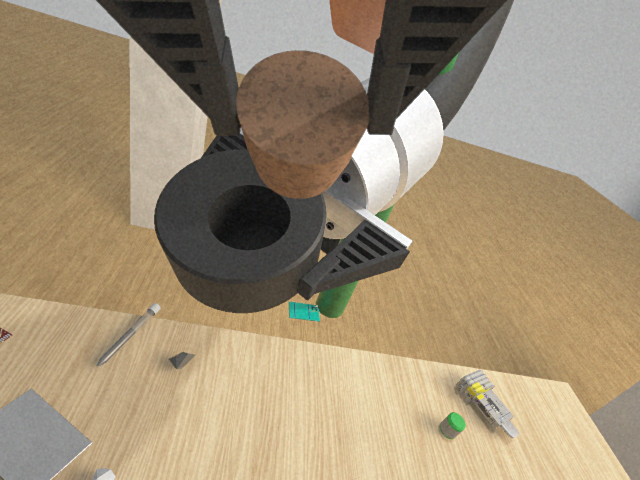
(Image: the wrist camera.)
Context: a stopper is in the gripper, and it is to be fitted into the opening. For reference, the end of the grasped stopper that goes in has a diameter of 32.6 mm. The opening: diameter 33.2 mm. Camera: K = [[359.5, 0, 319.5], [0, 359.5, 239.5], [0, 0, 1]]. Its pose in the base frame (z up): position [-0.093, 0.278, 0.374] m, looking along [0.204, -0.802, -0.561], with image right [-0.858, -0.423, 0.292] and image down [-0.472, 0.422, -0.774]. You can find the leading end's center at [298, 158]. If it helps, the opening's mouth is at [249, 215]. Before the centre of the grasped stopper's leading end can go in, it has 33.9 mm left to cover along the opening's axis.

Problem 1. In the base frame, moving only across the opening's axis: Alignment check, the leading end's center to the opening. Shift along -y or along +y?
+y
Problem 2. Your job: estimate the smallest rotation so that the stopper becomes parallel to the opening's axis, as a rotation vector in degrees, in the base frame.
[14, 8, -4]
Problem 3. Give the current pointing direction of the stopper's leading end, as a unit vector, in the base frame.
[0.16, -0.60, -0.79]
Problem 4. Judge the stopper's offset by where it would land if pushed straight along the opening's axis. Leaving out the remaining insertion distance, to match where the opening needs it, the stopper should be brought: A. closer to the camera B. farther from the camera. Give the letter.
B
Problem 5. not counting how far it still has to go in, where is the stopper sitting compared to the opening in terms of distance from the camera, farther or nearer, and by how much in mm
nearer, 2 mm
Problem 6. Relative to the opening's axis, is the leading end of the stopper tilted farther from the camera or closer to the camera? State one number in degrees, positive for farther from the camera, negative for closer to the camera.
17
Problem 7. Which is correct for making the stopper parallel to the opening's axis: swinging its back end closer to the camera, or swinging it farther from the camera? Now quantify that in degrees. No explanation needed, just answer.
farther, 17°
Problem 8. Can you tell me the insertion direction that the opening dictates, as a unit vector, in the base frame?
[0.00, -0.39, -0.92]
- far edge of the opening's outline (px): [250, 184]
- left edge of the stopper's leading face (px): [254, 158]
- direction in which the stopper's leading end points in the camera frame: [-0.11, 0.28, 0.95]
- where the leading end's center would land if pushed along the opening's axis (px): [294, 219]
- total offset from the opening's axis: 18 mm
